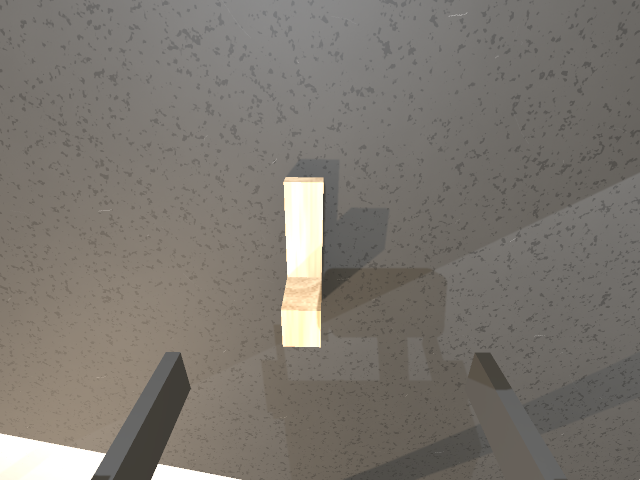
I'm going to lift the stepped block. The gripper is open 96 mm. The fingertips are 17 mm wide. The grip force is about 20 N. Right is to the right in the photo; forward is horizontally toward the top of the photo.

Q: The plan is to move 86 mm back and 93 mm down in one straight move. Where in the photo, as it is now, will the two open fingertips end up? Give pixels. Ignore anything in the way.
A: (259, 348) and (391, 348)

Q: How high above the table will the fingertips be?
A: 61 mm

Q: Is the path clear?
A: Yes

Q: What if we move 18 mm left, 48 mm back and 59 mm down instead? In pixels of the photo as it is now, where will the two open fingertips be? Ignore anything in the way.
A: (211, 344) and (377, 344)

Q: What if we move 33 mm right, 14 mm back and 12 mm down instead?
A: (287, 369) and (533, 370)

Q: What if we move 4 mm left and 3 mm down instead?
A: (178, 361) and (453, 362)

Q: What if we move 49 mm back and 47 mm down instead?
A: (237, 361) and (414, 361)

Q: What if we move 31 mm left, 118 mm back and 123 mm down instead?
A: (232, 348) and (344, 348)

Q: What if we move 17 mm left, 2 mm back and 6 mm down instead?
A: (147, 359) and (411, 359)

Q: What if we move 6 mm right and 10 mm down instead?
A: (214, 346) and (474, 346)

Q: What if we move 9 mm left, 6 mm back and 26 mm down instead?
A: (191, 328) and (418, 328)
